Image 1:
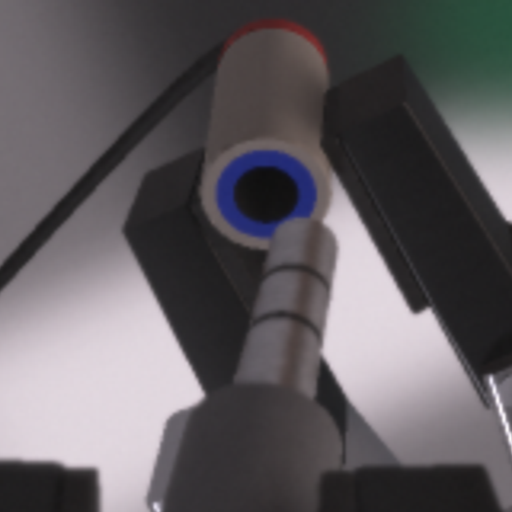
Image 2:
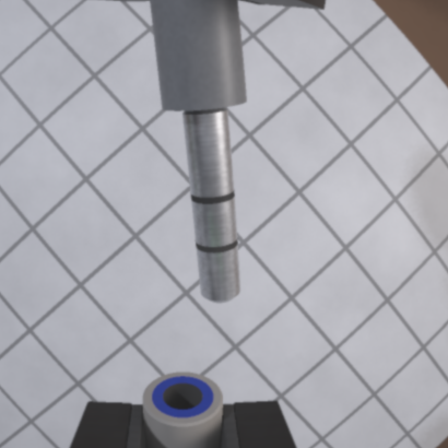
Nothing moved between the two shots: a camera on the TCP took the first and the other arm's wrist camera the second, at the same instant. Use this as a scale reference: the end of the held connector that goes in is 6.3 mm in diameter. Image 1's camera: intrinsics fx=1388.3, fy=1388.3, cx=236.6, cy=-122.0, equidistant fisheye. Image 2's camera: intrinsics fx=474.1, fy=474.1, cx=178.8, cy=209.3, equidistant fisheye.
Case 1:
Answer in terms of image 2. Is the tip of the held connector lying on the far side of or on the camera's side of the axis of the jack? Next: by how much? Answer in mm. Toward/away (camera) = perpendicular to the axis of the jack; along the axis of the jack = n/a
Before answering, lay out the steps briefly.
Image 2: tip at (221, 295), jack at (182, 396)
Image 1: tip at (305, 241), jack at (266, 194)
Let g be the gap along the axis, d the offset away from image 2's camera, and s the offset to the right in image 2
s ≈ 6.0 mm
In image 2 it looks 15.8 mm out along the axis: 0.72 g + 0.69 d - 0.03 s = 15.8
In image 1 it looks 4.2 mm out along the axis: 0.47 g - 0.78 d - 0.41 s = 4.2
Solving: g = 19.3 mm, d = 3.1 mm
=> 3.1 mm to the far side
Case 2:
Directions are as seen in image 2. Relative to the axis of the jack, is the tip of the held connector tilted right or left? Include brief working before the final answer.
Tip at (221, 295)
30 mm back along its center line: (204, 104)
If it were straight, that would be at (226, 104)
The difference has a component of 21.9 px left
At about 7.29 px/mm, that's 21.9 / 7.29 = 3.0 mm
Its tail end leans asin(3.0 / 30) = 6° that way, so its tip points right
=> right
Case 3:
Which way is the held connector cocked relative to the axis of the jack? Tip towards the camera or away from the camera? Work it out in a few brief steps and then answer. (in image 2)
If it were straight, the held connector would be seen about 58° from end-on
It's seen about 60° from end-on
Its tail end leans 60 - 58 = 2° away from the camera, so its tip points towards the camera
=> towards
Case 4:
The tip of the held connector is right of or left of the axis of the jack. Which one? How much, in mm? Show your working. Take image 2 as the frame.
Tip at (221, 295), jack at (182, 396)
Gap along the axis ≈ 19.2 mm
Pushed straight in, it lands at (216, 385)
Its miss has a component of 33.7 px right
Scale that way ≈ 5.65 px/mm
Offset = 33.7 / 5.65 = 6.0 mm
=> 6.0 mm right
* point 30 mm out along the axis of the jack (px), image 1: (257, 353)
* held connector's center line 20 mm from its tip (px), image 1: (279, 367)
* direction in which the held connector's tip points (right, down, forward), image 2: [0.10, 0.94, 0.33]
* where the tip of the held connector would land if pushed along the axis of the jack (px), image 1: (305, 151)
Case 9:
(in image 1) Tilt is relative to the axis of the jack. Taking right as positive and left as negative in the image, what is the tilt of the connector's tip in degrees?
6°
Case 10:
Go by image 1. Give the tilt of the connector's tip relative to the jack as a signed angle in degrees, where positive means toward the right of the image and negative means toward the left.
+6°
